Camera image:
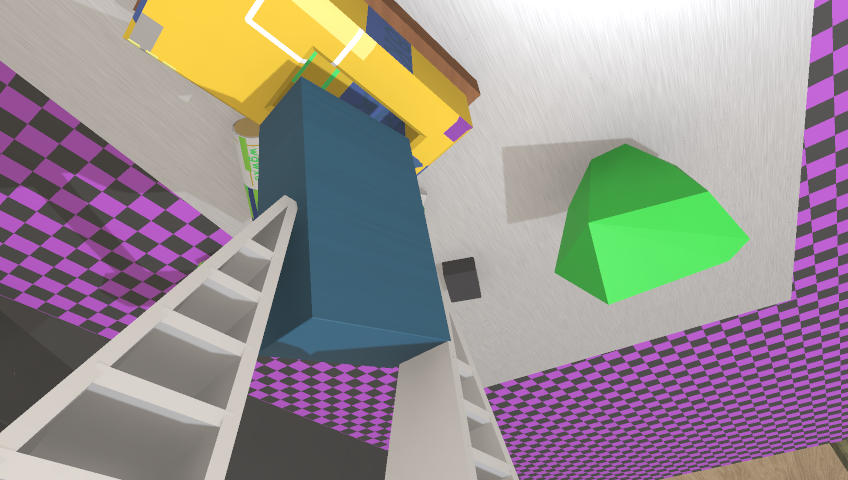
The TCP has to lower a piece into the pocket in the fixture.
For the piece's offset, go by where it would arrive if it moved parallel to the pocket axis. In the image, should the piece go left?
No
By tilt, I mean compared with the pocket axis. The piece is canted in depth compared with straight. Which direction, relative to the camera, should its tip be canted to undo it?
Away from the camera
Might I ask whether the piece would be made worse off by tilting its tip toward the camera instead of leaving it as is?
Yes
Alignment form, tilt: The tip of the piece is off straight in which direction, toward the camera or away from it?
The tip is off straight by 11° toward the camera.
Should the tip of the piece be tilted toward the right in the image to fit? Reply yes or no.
yes
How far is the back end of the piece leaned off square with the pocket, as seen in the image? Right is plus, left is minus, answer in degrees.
10°
